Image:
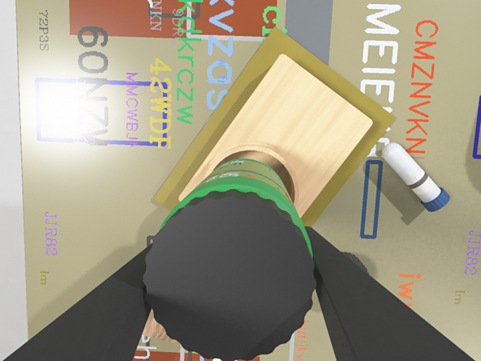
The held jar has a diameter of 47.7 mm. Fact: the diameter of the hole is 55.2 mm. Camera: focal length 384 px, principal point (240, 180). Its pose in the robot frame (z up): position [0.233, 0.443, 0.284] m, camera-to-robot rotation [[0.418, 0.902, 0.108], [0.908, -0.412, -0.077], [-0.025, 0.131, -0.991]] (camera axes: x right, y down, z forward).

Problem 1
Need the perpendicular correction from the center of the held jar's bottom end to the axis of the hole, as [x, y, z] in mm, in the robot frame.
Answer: [1.9, 3.0, 0.0]

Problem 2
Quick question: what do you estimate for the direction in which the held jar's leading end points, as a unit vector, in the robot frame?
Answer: [0.01, 0.02, -1.00]

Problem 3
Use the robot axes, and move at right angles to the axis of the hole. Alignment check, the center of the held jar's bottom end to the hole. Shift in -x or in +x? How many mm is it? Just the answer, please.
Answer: 1.9 mm +x

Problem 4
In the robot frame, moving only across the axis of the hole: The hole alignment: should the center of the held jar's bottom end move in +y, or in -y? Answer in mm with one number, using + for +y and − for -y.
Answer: +3.0

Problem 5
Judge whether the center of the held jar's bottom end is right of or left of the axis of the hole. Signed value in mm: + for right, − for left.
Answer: -3.5

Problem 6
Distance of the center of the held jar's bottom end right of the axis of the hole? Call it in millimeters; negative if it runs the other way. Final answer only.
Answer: -3.5

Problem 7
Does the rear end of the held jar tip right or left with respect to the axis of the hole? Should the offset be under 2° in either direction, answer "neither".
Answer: neither

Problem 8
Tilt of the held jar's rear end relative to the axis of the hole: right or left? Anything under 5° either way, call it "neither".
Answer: neither

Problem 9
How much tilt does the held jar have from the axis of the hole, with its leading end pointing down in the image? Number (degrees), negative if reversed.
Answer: 0

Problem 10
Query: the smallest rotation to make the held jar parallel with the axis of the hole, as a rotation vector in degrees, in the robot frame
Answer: [-1, 0, 0]
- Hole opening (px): (250, 194)
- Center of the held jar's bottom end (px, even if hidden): (243, 200)
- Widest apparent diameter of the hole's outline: 89 px
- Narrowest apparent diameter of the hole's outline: 87 px
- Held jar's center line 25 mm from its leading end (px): (242, 209)
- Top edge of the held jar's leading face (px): (243, 161)
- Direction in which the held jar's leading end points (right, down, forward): [0.04, -0.13, 0.99]
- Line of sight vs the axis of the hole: 10°
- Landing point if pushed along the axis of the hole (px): (244, 193)
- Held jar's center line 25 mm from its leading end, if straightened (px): (243, 209)
